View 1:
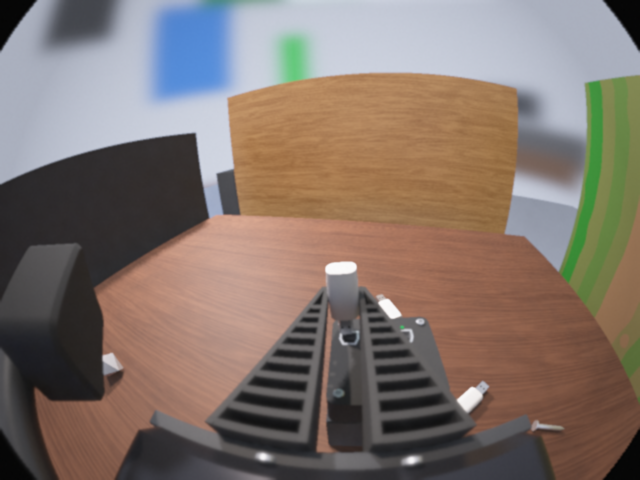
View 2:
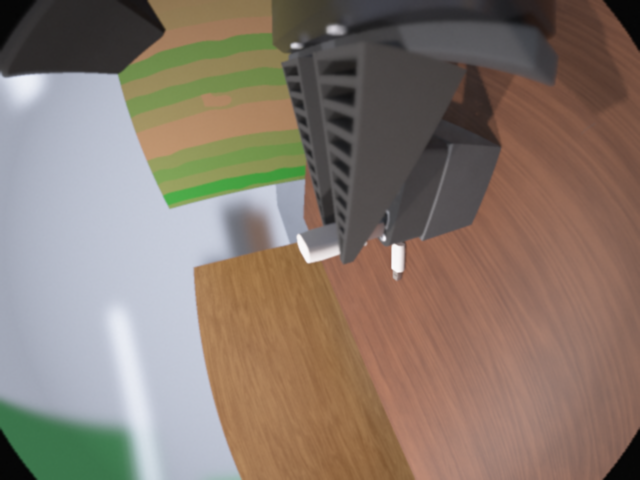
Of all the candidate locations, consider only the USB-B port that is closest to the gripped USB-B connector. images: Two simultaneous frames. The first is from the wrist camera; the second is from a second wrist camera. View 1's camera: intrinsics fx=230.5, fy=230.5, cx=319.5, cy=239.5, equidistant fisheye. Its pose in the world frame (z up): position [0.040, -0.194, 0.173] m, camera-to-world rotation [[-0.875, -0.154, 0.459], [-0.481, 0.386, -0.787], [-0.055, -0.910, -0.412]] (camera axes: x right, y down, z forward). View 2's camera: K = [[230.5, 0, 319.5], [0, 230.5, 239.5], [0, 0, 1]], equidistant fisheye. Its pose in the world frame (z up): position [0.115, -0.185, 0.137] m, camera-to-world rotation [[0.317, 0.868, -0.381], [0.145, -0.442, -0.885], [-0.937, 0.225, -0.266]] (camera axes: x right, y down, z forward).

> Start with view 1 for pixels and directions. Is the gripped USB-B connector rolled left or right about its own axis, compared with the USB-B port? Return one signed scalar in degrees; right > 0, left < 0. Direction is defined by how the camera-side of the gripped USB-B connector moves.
1
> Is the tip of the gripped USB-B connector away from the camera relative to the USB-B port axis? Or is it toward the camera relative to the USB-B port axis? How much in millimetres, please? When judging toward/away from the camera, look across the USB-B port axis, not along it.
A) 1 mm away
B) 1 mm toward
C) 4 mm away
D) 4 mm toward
C
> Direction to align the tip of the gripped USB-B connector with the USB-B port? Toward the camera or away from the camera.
toward
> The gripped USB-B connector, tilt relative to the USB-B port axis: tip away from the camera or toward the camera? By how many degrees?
0°
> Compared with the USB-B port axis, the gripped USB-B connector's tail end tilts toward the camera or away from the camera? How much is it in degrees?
0°
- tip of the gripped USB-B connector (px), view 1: [346, 329]
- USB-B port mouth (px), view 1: [349, 337]
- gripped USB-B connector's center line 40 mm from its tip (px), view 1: [340, 269]
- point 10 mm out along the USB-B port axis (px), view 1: [349, 325]
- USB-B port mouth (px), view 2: [383, 215]
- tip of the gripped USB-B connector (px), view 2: [379, 225]
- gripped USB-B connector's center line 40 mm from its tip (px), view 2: [304, 247]
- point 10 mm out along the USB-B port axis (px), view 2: [366, 219]
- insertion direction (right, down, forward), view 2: [0.94, -0.23, 0.27]
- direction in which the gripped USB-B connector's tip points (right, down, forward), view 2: [0.91, -0.27, 0.31]
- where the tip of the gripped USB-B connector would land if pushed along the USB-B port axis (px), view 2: [383, 224]
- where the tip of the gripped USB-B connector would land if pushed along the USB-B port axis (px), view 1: [346, 332]
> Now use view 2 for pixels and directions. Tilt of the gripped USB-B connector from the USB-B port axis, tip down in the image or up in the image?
up
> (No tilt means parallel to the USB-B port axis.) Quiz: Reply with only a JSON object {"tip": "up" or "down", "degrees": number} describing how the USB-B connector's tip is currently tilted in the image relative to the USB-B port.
{"tip": "up", "degrees": 3}
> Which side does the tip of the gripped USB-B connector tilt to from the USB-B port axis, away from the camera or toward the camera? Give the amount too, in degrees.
away, 3°
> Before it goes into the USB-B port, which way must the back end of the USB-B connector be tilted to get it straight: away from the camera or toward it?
The back end must be tilted 3° away from the camera.
